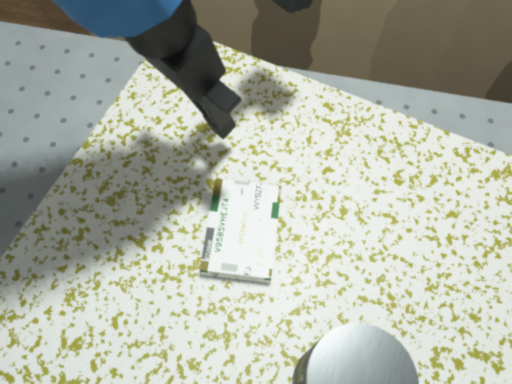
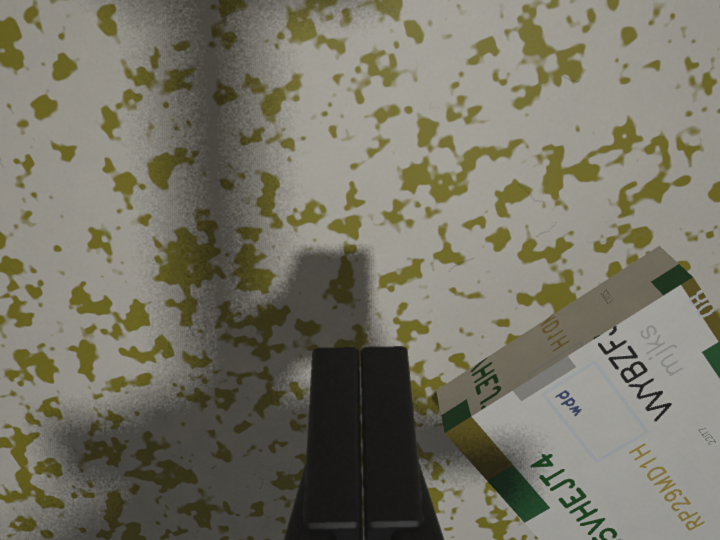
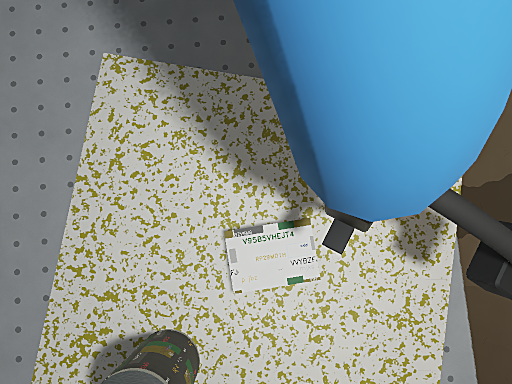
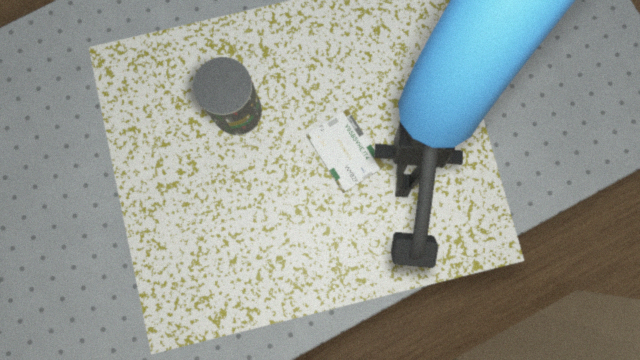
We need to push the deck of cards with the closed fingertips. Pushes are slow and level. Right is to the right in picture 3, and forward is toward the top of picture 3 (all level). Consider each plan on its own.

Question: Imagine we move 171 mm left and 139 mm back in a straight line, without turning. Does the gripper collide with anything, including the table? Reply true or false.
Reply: true

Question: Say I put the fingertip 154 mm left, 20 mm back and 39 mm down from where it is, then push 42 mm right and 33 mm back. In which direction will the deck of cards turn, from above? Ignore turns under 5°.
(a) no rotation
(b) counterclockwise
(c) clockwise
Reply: b

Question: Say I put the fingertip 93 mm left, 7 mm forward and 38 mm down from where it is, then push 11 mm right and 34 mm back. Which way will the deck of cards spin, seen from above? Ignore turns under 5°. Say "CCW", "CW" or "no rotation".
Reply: no rotation

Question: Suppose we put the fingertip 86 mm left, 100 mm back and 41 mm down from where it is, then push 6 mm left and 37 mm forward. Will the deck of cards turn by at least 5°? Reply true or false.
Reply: true

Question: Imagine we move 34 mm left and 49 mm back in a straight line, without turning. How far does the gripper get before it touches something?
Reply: All the way

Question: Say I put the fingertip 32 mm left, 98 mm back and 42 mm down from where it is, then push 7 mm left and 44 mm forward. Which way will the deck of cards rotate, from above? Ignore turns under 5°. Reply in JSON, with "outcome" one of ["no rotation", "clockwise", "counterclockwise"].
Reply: {"outcome": "counterclockwise"}

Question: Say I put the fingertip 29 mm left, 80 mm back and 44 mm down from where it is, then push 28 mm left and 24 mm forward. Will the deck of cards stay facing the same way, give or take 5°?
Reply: No.

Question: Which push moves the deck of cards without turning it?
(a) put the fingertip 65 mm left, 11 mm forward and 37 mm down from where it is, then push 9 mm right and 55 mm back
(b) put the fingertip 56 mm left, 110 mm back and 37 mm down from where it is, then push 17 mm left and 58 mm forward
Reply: (b)

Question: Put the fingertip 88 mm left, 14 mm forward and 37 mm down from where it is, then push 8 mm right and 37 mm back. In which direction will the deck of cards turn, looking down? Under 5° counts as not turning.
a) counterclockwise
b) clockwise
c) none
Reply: c

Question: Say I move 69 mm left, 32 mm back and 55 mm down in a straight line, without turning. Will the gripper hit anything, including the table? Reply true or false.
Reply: true
